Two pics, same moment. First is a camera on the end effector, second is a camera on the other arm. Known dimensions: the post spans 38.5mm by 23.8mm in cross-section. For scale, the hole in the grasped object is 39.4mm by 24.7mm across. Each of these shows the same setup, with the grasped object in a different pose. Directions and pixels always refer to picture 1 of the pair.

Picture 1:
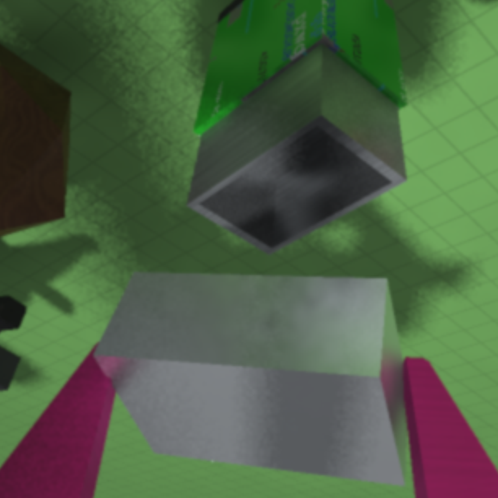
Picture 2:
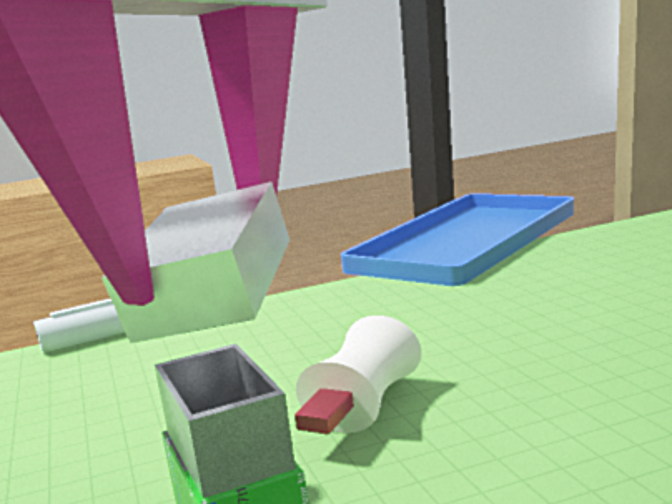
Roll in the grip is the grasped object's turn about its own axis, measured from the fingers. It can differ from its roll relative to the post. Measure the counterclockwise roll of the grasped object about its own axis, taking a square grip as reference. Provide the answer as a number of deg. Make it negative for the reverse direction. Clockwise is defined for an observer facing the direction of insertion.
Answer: +16
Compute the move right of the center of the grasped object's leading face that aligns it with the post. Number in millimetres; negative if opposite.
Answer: +2
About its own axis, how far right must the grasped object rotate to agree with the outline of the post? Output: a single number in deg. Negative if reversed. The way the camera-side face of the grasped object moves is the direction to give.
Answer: -32
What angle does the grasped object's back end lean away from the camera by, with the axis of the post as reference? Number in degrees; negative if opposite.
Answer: -6
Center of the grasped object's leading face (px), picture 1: x=272, y=329
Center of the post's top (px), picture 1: x=292, y=193

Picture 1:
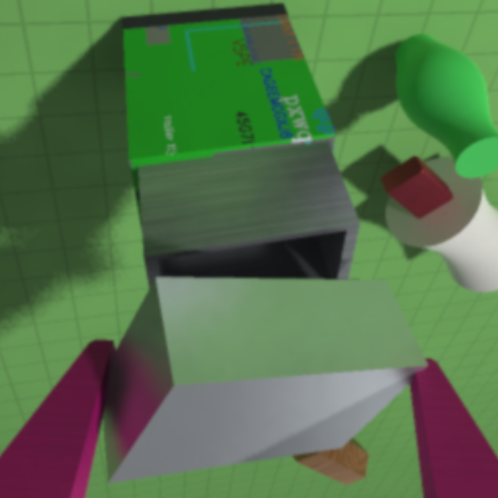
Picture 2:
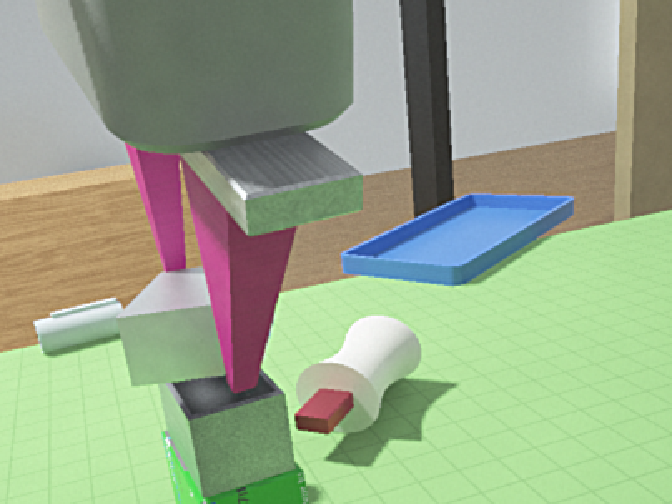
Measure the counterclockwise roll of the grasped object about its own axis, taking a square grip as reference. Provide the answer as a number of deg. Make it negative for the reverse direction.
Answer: -24
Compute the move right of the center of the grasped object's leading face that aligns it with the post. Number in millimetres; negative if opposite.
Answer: +3
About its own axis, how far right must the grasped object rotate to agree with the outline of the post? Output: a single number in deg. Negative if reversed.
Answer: -24
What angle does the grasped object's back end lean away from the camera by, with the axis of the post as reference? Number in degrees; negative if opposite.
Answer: 0
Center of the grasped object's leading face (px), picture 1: x=247, y=326
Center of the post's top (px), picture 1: x=254, y=277

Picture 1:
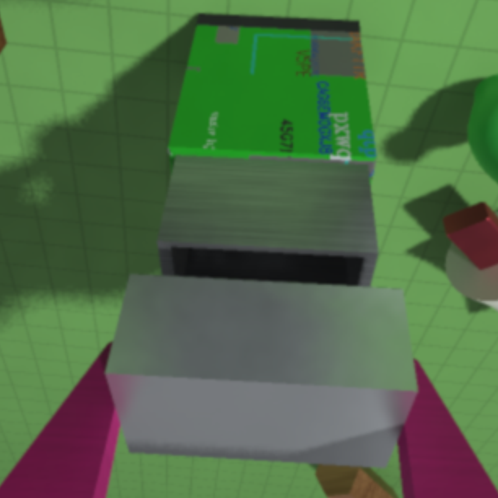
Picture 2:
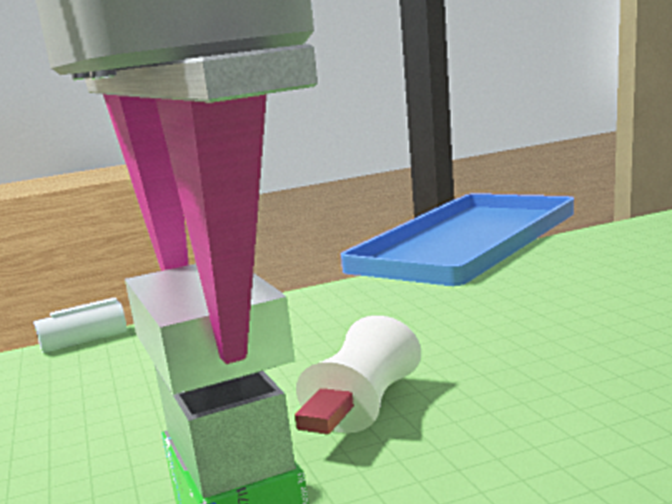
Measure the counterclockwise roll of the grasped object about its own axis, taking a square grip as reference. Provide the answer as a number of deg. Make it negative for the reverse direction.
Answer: 0
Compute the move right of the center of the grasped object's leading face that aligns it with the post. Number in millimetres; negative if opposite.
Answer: 0
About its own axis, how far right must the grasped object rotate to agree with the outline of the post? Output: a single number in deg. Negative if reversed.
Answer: 0
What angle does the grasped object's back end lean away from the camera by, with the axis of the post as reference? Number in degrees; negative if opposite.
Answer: 0
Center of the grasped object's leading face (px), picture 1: x=263, y=326
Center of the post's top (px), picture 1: x=265, y=285

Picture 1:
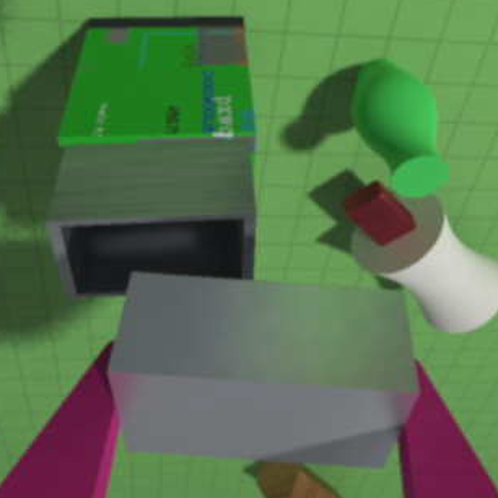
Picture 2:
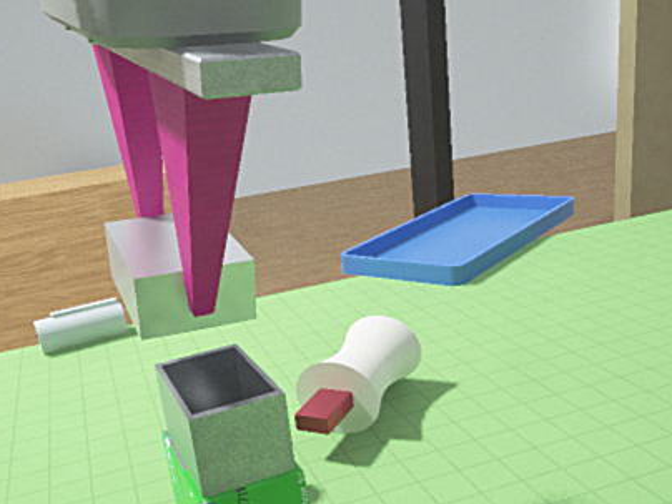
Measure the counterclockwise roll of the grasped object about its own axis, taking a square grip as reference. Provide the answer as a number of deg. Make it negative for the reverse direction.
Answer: -1
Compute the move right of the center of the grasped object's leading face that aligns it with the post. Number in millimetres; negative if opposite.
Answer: -19
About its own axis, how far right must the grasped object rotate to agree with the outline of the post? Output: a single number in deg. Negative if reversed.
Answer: -1
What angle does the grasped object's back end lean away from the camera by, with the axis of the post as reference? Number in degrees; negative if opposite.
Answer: +3
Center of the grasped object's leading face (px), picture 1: x=263, y=326
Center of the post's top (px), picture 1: x=157, y=257
